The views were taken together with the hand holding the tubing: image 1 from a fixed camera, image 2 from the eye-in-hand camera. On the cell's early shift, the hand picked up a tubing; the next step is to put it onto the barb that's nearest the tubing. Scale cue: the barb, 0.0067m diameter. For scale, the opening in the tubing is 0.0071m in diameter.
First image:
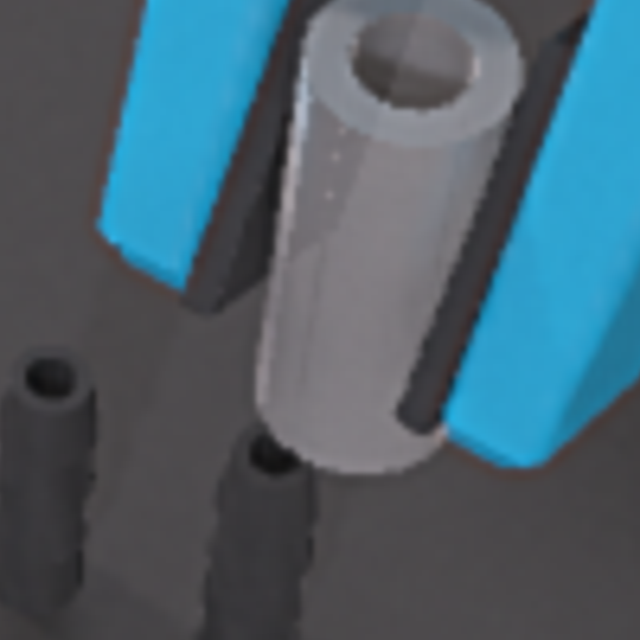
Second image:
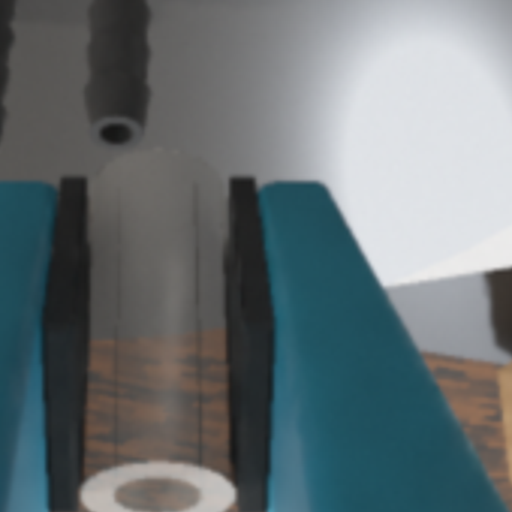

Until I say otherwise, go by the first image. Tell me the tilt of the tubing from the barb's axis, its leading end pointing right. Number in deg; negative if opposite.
0.0
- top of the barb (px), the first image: [275, 453]
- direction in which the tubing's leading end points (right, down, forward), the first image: [-0.07, 0.66, 0.75]
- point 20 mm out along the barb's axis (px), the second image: [112, 308]
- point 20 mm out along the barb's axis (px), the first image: [305, 255]
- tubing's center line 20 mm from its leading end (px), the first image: [391, 188]
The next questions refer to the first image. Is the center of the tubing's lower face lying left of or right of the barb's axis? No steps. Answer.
right
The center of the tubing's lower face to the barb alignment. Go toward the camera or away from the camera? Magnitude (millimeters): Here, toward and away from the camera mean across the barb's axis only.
0.2 mm away
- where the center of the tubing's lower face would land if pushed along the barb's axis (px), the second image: [158, 124]
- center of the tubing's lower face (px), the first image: [355, 394]
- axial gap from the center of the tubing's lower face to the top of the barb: 7.7 mm
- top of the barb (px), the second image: [116, 133]
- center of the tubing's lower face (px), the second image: [158, 188]
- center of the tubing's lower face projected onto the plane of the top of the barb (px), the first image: [342, 468]
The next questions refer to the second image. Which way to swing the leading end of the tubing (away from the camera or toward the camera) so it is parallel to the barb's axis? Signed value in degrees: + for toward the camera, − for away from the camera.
0.0
